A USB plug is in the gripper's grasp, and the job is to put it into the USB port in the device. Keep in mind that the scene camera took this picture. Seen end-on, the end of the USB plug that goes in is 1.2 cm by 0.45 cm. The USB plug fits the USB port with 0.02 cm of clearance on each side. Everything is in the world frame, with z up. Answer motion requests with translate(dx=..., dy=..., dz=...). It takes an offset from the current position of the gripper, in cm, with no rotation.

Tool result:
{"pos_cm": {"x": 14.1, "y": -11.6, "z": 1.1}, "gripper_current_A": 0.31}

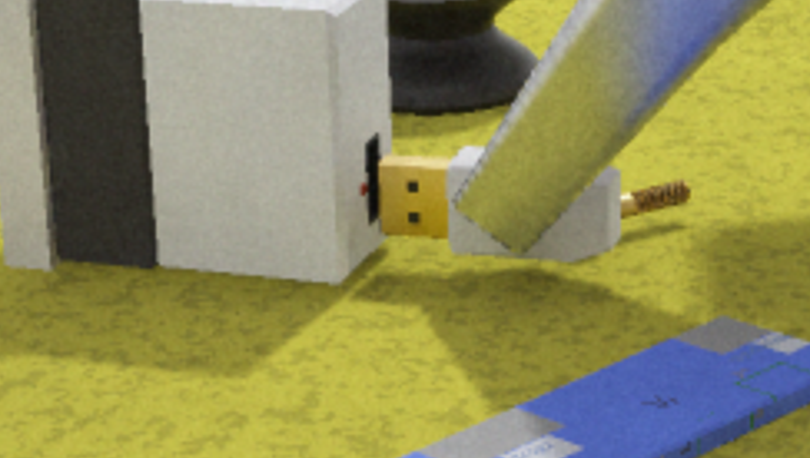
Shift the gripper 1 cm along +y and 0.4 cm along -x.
translate(dx=-0.4, dy=1.0, dz=0.0)
